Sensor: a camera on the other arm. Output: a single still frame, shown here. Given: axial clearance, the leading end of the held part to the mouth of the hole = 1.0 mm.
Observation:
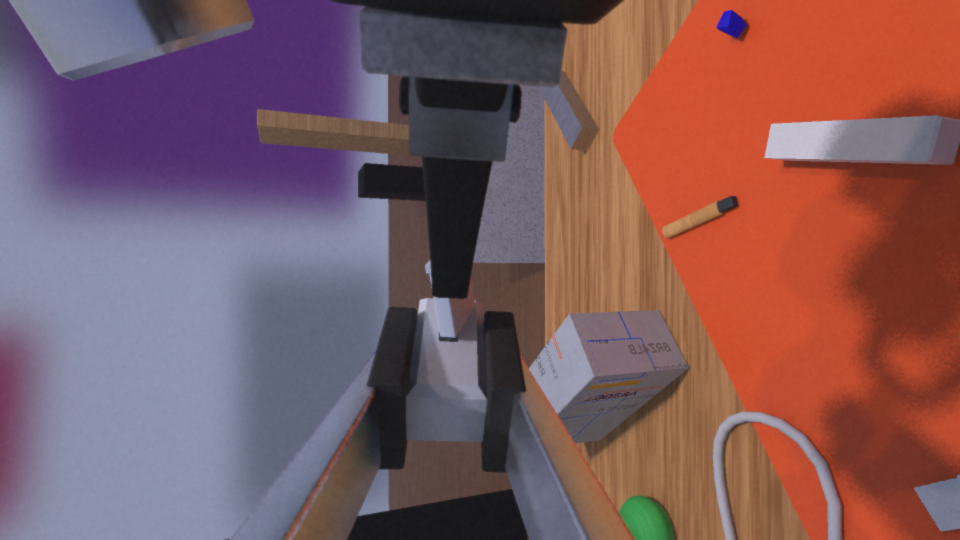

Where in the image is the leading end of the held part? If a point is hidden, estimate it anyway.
x=458, y=320
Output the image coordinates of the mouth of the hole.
x=449, y=320
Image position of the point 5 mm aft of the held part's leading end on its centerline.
x=456, y=304
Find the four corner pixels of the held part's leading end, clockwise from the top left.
x=460, y=304, x=475, y=305, x=456, y=338, x=439, y=337
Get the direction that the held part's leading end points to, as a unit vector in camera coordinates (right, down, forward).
[0.11, 0.90, 0.42]
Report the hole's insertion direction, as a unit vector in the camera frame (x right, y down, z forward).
[-0.07, 0.85, 0.52]
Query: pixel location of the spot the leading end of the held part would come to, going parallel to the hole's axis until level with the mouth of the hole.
x=458, y=323
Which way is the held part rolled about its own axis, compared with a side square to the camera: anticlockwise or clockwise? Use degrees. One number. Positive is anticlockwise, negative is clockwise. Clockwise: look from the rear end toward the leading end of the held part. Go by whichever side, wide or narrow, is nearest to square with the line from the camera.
-23
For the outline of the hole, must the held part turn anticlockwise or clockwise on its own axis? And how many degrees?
17° anticlockwise
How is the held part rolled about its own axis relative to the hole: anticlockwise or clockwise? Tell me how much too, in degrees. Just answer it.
17° clockwise
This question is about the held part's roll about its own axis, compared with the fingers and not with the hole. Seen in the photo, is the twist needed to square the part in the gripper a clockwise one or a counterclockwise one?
It's a counterclockwise twist.
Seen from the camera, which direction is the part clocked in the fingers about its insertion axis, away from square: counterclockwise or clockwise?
clockwise
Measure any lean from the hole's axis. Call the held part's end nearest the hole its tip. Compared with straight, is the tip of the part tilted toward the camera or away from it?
The tip is tilted 6° toward the camera.
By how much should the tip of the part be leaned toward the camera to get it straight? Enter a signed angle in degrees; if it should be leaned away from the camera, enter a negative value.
-6°
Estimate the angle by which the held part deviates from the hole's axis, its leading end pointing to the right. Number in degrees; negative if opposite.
11
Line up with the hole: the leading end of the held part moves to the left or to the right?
left
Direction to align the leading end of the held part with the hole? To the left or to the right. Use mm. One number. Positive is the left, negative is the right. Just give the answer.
2
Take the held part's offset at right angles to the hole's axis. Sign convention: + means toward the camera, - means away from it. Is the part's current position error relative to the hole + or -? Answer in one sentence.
The error is +.
